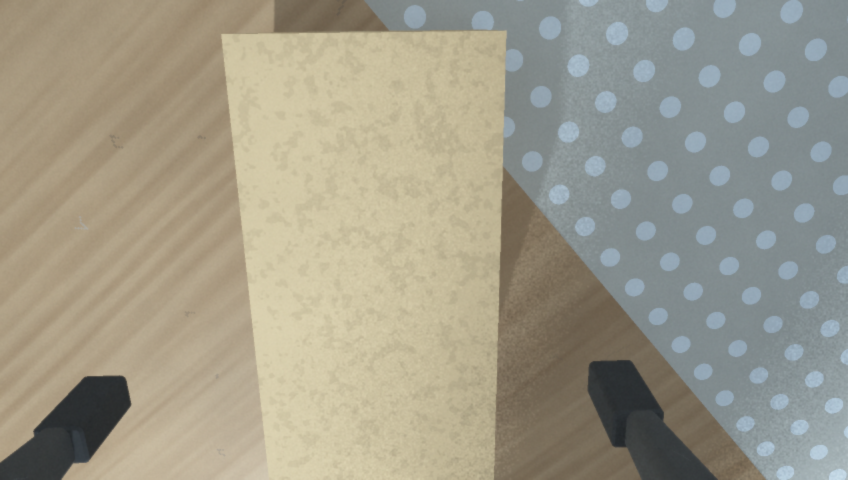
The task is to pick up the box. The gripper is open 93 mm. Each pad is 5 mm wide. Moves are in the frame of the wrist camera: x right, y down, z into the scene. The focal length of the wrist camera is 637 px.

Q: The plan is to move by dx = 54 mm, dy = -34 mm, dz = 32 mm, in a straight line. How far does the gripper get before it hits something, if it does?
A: About 52 mm

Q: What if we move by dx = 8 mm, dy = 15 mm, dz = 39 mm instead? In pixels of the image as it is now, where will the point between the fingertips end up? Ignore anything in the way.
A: [404, 409]

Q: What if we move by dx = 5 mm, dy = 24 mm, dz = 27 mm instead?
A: [391, 455]
